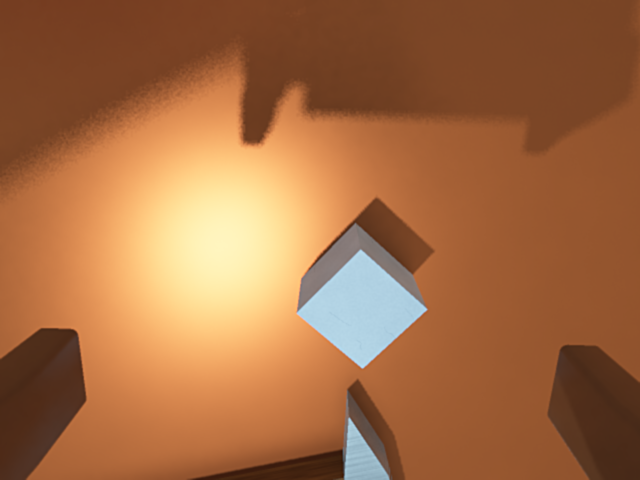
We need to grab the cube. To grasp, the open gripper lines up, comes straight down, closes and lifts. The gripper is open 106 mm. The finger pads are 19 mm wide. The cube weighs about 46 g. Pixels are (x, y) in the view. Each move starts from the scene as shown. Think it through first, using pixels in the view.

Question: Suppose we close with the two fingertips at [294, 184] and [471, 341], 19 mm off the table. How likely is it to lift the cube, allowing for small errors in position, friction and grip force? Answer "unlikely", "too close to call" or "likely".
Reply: Way in: clear.
The fingers overlap it by 18 mm from their tips.
Width at the pads: 36 mm
Once gripped, the pads press on it head-on.
Weight: about 46 g
Center of mass: [358, 292], 16 mm horizontally from the middle of where it's gripped
The pads can hold that.
Answer: likely

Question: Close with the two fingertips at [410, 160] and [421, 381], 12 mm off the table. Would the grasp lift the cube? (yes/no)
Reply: Way in: clear.
The fingers overlap it by 25 mm from their tips.
They meet a corner or a slope.
That's too steep for friction to hold.
Answer: no

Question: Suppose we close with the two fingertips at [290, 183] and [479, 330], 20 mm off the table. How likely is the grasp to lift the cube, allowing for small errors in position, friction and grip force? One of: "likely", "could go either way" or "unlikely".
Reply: Way in: clear.
The fingers overlap it by 17 mm from their tips.
Width at the pads: 36 mm
Once gripped, the pads press on it head-on.
Weight: about 46 g
Center of mass: [358, 292], 16 mm horizontally from the middle of where it's gripped
The pads can hold that.
Answer: likely

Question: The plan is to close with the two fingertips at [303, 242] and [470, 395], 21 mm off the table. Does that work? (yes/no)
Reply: Way in: clear.
The fingers overlap it by 16 mm from their tips.
Width at the pads: 36 mm
Once gripped, the pads press on it head-on.
Weight: about 46 g
Center of mass: [358, 292], 1 mm horizontally from the middle of where it's gripped
The pads can hold that.
Answer: yes

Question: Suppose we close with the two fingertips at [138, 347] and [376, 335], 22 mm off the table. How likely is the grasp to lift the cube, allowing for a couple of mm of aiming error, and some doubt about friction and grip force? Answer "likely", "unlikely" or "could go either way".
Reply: Way in: a finger hits the cube at [400, 331].
Answer: unlikely

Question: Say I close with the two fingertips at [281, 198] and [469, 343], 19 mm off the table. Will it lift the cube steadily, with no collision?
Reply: Way in: clear.
The fingers overlap it by 18 mm from their tips.
Width at the pads: 37 mm
Once gripped, the pads press on it head-on.
Weight: about 46 g
Center of mass: [358, 292], 13 mm horizontally from the middle of where it's gripped
The pads can hold that.
Answer: Yes.
